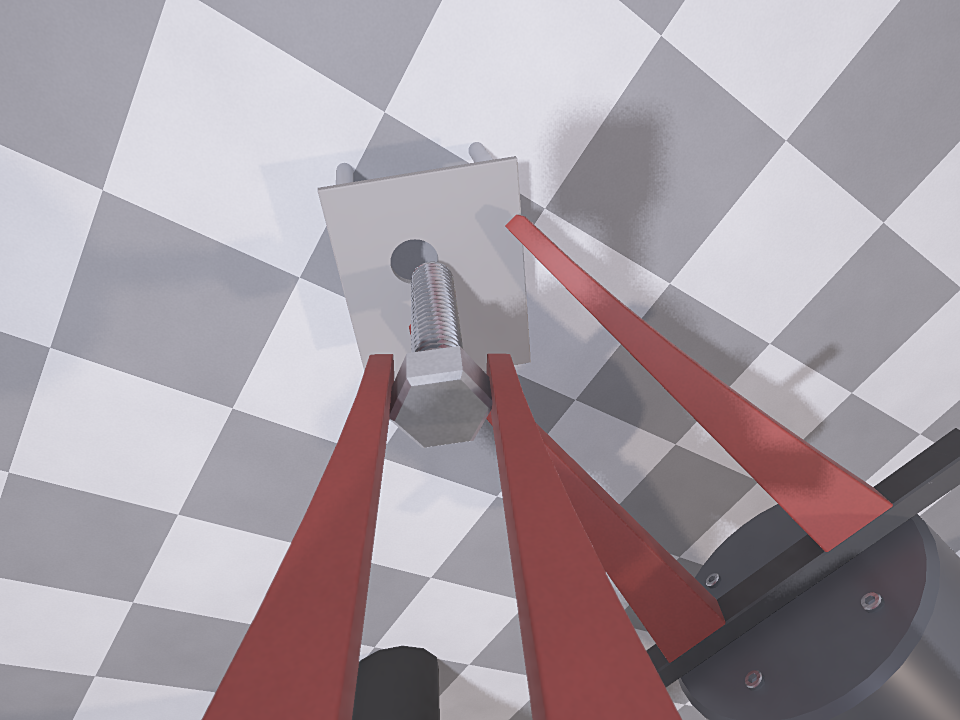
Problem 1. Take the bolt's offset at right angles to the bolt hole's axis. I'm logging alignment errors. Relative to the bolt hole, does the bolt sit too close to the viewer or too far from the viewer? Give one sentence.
It sits too far from the viewer.
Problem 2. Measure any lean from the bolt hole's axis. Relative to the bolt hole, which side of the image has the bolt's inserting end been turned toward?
Right
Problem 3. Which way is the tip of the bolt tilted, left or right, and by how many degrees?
Right, 5.0 degrees
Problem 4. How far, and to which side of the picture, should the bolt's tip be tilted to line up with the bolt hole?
5.0° to the left
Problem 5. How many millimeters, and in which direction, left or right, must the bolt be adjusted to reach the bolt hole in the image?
3 mm, left
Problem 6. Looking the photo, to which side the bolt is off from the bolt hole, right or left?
Right
